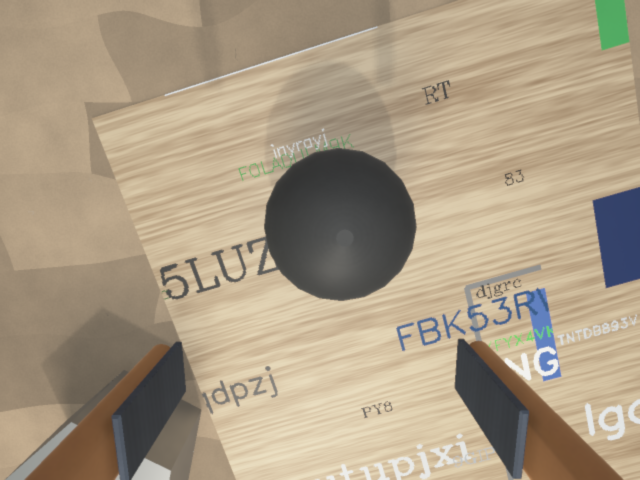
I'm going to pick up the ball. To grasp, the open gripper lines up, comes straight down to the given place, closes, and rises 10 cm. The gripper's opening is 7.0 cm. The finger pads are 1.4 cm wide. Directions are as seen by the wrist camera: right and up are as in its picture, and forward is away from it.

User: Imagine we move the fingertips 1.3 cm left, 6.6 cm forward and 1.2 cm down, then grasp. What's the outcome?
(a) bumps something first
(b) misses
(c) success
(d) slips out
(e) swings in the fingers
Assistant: b

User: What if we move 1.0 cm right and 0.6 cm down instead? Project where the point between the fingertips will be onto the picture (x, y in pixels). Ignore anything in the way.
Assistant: (360, 386)

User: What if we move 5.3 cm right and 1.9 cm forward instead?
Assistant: (490, 343)

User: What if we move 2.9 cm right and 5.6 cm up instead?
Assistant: (433, 147)
